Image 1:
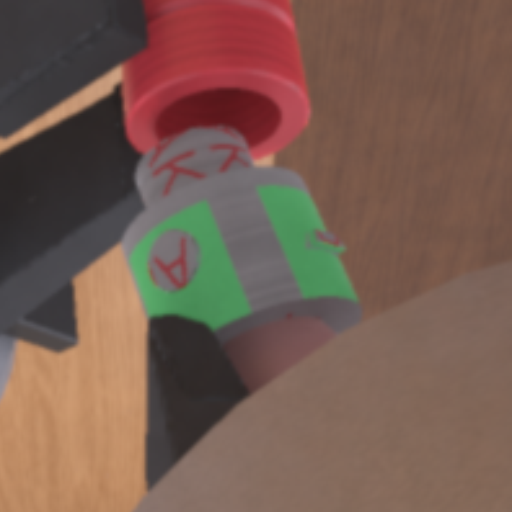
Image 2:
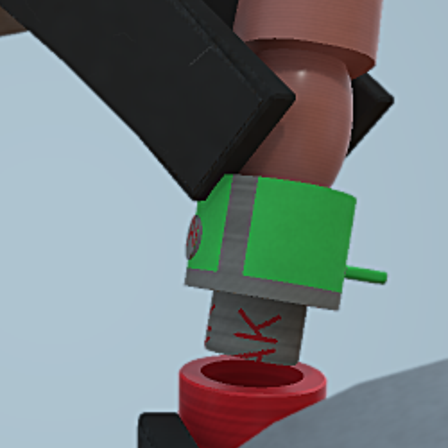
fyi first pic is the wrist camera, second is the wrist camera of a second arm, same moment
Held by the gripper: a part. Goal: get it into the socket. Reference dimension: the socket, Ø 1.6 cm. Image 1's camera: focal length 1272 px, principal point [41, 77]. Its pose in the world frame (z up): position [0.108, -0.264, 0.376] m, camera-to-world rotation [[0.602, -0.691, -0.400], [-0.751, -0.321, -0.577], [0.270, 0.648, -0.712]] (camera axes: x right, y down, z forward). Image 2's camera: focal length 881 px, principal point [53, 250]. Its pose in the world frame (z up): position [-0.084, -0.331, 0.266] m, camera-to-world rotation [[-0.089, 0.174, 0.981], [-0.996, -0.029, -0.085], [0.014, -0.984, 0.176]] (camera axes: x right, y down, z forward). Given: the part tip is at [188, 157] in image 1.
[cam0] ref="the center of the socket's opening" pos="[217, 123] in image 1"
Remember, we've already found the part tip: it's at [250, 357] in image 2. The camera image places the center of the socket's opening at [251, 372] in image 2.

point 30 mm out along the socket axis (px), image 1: [248, 347]
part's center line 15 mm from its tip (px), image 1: [230, 261]
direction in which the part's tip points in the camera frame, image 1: [-0.27, -0.79, 0.55]
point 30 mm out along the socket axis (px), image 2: [256, 183]
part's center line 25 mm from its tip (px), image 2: [276, 196]
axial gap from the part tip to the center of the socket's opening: 3.7 mm
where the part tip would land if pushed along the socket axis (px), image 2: [249, 380]
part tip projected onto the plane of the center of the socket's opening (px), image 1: [185, 133]
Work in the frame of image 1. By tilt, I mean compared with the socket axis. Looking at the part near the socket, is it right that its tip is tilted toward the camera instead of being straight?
Yes
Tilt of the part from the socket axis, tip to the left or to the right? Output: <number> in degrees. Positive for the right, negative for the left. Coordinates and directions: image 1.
-13
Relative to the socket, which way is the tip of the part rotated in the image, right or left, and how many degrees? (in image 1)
Left, 13 degrees
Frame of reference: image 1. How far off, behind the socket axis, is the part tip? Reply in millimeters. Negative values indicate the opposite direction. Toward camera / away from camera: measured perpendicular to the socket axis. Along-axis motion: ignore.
+1.3
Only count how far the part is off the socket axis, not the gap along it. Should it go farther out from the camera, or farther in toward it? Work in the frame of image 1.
Farther in toward the camera, 1.3 mm.
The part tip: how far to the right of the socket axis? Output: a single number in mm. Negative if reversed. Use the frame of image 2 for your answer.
-0.3
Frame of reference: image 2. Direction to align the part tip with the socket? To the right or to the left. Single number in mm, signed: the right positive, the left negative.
+0.3
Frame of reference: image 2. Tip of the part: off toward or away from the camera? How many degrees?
Toward, 12°
